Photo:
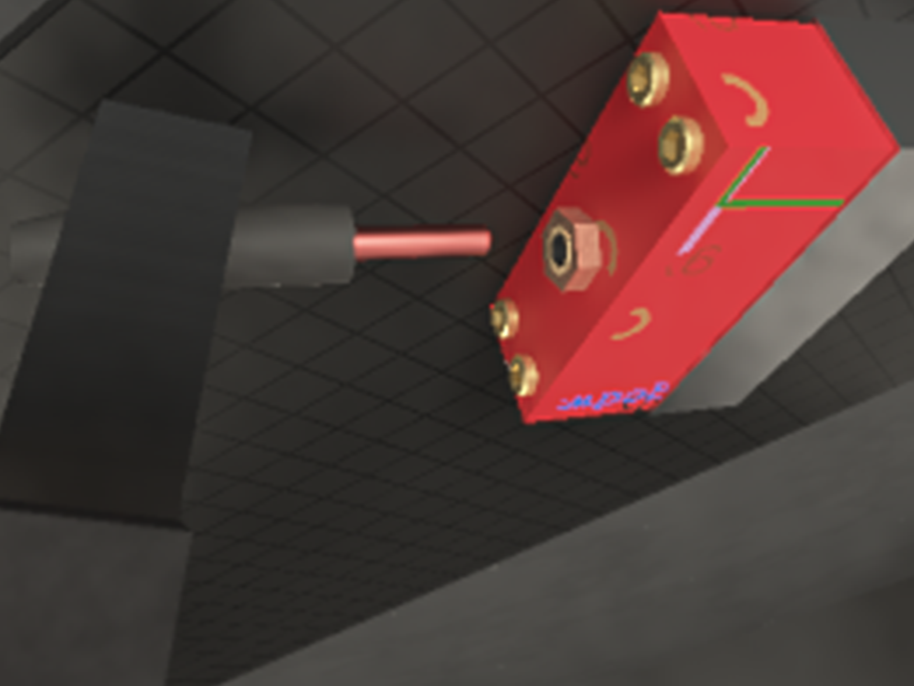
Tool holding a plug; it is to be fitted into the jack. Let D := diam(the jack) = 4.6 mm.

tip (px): (486, 239)
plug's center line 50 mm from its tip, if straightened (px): (44, 251)
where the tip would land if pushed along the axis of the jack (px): (568, 237)
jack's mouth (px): (559, 250)

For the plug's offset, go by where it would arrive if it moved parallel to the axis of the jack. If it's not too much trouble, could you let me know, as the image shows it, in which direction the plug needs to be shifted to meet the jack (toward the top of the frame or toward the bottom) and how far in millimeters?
Toward the bottom of the frame, 1.6 mm
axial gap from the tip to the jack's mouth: 11.4 mm

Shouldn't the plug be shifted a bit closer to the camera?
No

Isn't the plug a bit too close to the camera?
Yes
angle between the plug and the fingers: 75.1°

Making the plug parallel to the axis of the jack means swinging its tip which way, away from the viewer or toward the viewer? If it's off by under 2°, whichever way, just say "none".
none
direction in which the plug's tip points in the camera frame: [0.93, -0.03, 0.38]
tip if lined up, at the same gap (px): (479, 252)

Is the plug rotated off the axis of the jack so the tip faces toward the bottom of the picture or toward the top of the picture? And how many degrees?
0.0°
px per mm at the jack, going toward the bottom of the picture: 7.7
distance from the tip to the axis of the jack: 3.0 mm
